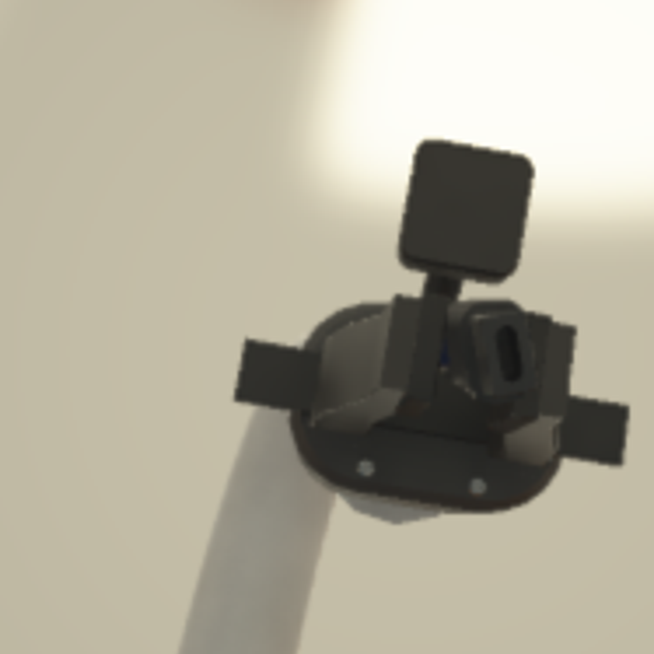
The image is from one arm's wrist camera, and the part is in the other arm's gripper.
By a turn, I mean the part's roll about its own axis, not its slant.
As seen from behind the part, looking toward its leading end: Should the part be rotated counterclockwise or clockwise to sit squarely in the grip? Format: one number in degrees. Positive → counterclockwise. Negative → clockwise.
20
